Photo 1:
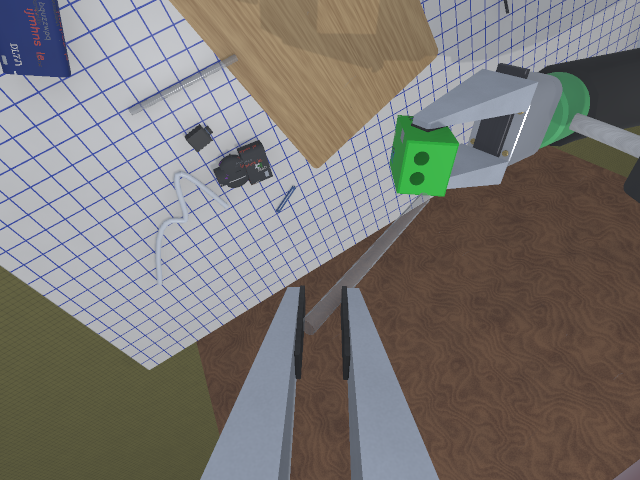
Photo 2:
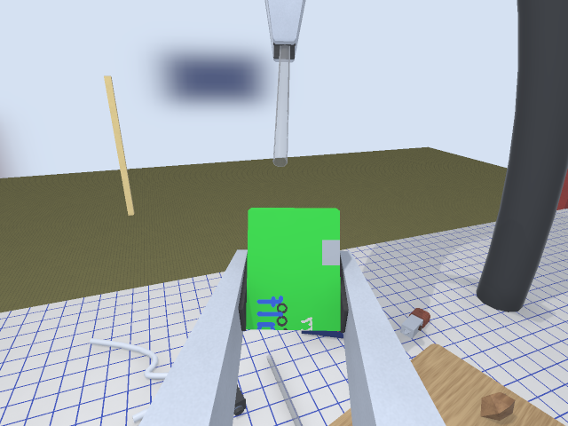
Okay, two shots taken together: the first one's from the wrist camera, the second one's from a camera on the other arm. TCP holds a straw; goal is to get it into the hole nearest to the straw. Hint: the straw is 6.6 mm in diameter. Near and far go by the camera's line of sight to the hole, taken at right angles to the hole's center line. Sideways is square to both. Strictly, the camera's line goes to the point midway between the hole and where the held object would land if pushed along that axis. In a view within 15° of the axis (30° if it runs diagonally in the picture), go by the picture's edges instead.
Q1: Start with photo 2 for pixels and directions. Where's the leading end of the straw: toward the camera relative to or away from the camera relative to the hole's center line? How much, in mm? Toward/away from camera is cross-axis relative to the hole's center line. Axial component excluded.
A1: 0.7 mm toward
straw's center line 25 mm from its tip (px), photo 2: [281, 126]
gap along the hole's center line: 23.0 mm
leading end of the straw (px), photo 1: [424, 197]
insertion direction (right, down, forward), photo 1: [0.05, -0.59, 0.80]

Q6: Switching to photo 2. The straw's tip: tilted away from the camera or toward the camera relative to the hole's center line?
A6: toward
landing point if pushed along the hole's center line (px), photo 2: [279, 212]
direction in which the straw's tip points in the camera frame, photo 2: [-0.02, 0.81, -0.58]
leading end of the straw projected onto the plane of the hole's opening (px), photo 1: [418, 179]

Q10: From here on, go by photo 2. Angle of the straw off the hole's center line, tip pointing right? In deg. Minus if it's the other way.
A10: -1
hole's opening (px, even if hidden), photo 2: [280, 212]
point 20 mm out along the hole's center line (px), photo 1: [422, 194]
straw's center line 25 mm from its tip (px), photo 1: [407, 216]
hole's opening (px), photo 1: [417, 178]
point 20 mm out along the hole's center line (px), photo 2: [281, 168]
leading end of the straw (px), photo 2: [280, 161]

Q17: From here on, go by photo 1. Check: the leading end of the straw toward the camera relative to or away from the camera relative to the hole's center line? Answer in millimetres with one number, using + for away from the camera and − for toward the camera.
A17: 0.6

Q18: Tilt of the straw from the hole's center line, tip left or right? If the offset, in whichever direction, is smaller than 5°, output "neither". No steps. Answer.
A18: right
